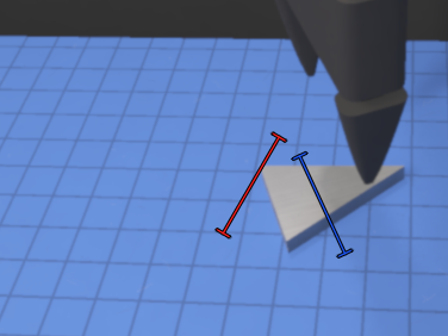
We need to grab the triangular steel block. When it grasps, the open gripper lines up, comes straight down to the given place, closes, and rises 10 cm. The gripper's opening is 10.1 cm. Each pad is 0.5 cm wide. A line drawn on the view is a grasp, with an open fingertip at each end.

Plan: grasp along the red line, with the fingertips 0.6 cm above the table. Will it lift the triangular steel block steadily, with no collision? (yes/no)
no
